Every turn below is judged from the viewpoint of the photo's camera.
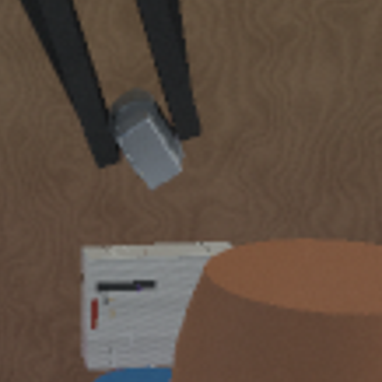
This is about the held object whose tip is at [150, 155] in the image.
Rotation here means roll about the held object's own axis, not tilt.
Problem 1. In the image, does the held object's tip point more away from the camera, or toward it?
toward

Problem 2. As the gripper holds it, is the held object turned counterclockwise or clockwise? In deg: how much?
counterclockwise, 15°

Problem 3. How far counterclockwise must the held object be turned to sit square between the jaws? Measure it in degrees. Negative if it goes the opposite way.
-15
